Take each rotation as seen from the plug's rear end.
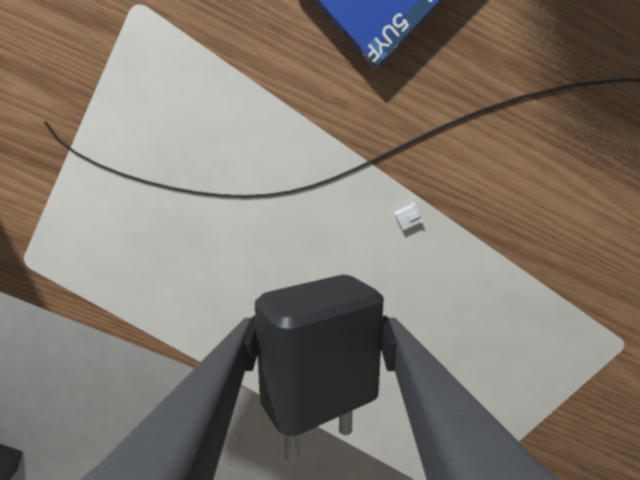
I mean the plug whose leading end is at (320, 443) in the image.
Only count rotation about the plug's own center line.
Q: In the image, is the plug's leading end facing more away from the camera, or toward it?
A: away

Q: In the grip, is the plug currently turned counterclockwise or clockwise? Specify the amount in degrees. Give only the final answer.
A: counterclockwise, 31°
